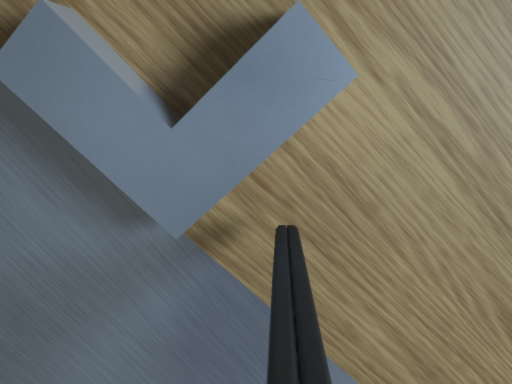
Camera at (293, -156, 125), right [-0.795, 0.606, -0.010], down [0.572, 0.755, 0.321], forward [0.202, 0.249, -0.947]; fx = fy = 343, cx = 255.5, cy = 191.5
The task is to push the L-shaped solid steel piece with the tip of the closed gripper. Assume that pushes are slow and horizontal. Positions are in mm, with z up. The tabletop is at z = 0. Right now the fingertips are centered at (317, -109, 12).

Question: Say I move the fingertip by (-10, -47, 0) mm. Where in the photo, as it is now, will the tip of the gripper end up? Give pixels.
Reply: (226, 103)

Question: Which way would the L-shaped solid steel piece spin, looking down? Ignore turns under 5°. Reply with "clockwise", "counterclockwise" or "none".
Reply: counterclockwise

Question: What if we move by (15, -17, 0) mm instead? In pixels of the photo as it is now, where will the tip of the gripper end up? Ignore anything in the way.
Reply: (225, 217)

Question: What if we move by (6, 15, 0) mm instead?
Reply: (297, 267)

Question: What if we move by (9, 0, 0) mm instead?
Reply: (265, 242)

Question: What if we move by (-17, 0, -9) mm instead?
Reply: (322, 192)
